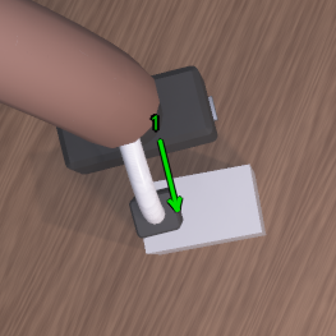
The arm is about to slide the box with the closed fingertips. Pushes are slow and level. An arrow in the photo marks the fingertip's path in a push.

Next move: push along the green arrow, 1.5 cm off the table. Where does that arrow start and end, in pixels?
From [160, 141] to [177, 209]

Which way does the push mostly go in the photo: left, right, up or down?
down

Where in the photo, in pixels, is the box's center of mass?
[203, 211]

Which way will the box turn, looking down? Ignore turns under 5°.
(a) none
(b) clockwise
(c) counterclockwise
c
